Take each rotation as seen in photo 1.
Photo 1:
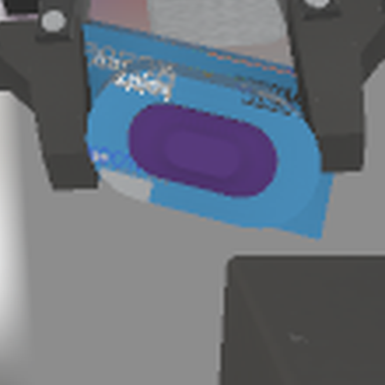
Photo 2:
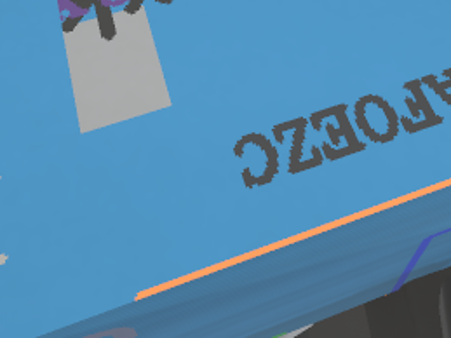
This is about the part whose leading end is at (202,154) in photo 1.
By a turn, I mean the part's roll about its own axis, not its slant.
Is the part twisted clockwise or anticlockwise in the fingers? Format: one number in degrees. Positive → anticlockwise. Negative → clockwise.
-19
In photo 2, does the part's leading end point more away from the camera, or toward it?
away
